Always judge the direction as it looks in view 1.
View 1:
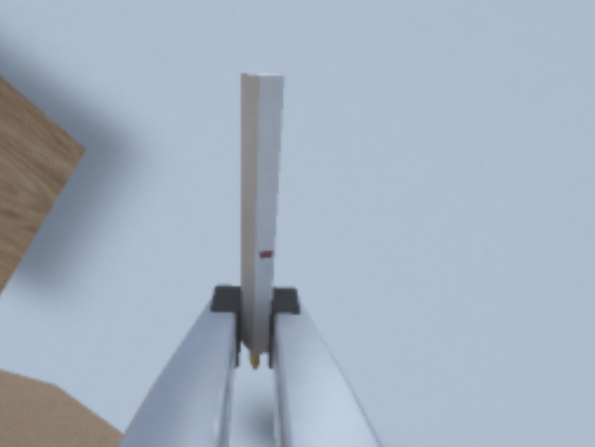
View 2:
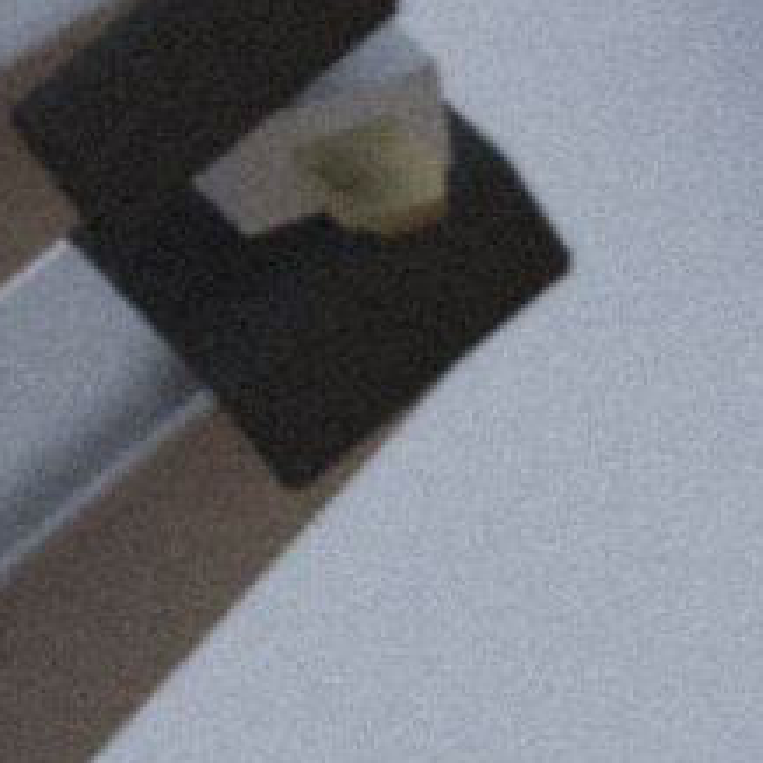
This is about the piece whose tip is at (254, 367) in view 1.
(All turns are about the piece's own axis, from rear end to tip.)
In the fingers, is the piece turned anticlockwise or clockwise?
anticlockwise

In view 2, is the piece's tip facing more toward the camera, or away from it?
toward

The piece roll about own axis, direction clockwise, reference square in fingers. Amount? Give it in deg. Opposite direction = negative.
-23.4
